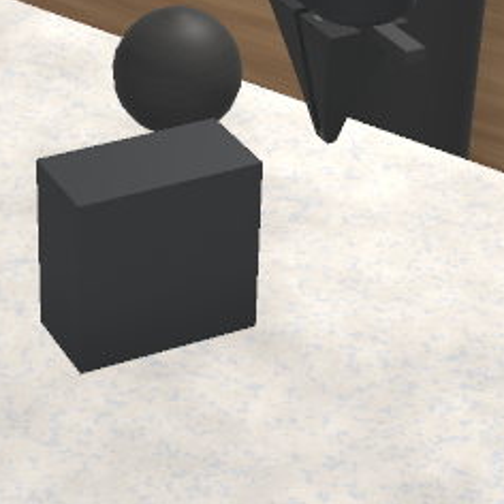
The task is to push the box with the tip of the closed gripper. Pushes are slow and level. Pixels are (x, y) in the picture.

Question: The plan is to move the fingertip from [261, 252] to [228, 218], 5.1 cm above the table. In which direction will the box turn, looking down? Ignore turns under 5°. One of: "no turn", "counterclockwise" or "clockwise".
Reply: counterclockwise
